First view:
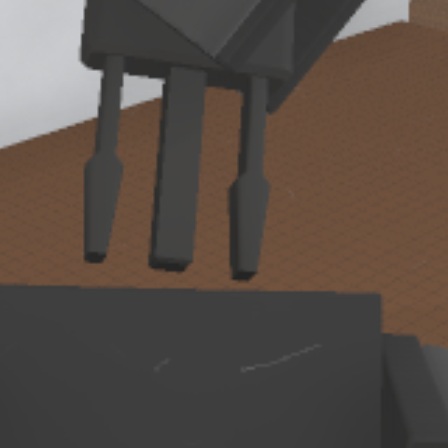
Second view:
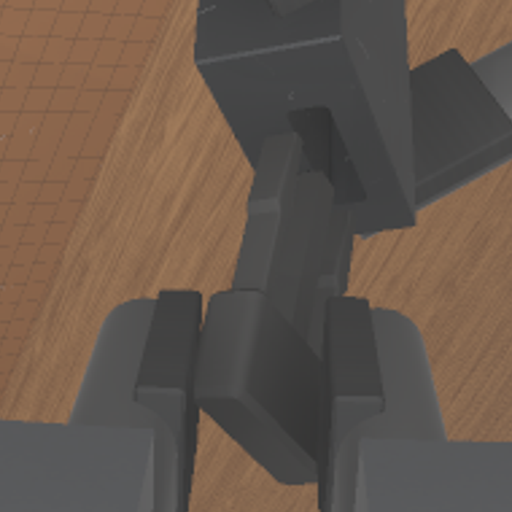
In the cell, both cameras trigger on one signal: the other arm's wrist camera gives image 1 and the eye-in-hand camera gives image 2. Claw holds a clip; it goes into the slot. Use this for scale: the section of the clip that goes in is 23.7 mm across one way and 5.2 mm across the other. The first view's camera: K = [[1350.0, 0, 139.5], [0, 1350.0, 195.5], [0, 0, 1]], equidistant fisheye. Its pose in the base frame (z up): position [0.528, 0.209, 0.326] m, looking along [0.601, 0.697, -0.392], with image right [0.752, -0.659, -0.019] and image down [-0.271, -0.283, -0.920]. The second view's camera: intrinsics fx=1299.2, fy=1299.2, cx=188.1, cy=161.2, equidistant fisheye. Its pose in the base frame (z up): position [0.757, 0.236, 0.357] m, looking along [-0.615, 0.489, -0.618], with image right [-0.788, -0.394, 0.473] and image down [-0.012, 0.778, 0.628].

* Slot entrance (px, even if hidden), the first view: (163, 295)
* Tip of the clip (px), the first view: (170, 267)
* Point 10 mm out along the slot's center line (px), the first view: (165, 214)
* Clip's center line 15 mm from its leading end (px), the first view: (178, 154)
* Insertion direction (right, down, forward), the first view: [-0.02, 0.98, -0.17]
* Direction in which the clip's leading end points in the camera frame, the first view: [-0.08, 0.95, -0.31]
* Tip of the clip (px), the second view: (312, 179)
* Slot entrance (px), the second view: (328, 158)
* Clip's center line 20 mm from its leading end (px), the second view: (288, 299)
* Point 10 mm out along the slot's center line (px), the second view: (328, 216)
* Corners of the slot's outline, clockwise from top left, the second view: (284, 111), (327, 104), (369, 200), (330, 206)
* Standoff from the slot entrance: 4 mm
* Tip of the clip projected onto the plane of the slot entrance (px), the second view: (312, 157)
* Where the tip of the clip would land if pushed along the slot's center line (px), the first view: (169, 297)

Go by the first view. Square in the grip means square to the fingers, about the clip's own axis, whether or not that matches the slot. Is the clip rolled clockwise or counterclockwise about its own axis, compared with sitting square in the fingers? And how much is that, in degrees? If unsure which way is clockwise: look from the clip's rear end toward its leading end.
27.6 deg counterclockwise

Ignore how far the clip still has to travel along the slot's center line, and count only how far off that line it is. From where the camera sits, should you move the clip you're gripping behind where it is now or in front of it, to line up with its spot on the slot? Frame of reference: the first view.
In front

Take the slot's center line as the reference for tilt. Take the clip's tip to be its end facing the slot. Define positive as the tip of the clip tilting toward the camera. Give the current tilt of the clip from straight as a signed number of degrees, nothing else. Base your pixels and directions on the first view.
8.0

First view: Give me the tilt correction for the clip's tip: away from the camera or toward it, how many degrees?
Away from the camera, 8.0°

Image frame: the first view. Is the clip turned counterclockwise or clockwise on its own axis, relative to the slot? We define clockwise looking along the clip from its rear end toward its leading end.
Counterclockwise

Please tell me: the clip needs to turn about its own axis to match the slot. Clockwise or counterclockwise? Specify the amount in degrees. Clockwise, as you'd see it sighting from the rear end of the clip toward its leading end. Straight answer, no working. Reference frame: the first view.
9.4 deg clockwise

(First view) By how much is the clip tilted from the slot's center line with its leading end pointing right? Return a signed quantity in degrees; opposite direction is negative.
-3.2

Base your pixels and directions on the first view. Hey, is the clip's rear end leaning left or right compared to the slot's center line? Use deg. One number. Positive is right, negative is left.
3.2
